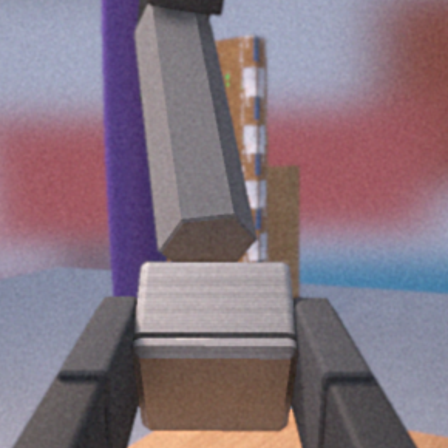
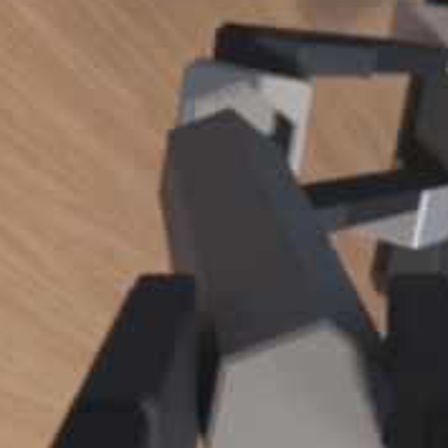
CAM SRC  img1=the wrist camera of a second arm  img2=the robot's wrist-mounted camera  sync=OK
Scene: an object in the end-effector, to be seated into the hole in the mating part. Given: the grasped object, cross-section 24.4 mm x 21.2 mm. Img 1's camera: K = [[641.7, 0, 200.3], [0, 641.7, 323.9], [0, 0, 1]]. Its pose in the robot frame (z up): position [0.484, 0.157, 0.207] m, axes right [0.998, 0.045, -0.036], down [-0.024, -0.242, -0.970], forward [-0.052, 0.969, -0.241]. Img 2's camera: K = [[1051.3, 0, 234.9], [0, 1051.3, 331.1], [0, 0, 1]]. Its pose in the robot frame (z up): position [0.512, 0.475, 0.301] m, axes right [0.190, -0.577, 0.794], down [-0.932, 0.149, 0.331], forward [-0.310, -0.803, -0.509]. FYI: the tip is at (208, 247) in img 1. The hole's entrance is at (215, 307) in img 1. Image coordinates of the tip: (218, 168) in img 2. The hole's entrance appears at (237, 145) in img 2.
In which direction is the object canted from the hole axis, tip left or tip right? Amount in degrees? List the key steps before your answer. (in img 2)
Tip at (218, 168)
50 mm back along its center line: (255, 277)
If it were straight, that would be at (196, 224)
The difference has a component of 59.0 px right
At about 6.9 px/mm, that's 59.0 / 6.9 = 8.6 mm
Its tail end leans asin(8.6 / 50) = 10° that way, so its tip points left
Answer: Left, 10 degrees
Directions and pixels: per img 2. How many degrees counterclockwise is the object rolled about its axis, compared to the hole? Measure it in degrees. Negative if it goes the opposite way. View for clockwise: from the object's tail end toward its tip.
-1
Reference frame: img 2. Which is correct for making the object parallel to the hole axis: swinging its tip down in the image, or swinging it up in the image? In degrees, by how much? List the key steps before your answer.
Tip at (218, 168)
50 mm back along its center line: (255, 277)
If it were straight, that would be at (196, 224)
The difference has a component of 54.7 px down in the image
At about 6.74 px/mm, that's 54.7 / 6.74 = 8.1 mm
Its tail end leans asin(8.1 / 50) = 9° that way, so its tip points up in the image
Answer: Down, 9 degrees
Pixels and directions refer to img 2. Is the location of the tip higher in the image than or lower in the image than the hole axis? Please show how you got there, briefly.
Tip at (218, 168), hole at (237, 145)
Gap along the axis ≈ 22.7 mm
Pushed straight in, it lands at (225, 151)
Its miss has a component of 6.0 px down in the image
Scale that way ≈ 4.82 px/mm
Offset = 6.0 / 4.82 = 1.2 mm
Answer: Lower
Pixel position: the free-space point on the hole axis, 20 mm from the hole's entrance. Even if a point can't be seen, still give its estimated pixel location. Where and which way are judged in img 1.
(215, 247)
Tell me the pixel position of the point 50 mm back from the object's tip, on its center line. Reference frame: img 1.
(186, 109)
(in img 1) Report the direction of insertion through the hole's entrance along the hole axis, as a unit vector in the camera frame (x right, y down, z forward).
[-0.02, 0.73, -0.68]
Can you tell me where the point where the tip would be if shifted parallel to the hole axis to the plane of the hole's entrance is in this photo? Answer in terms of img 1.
(207, 314)
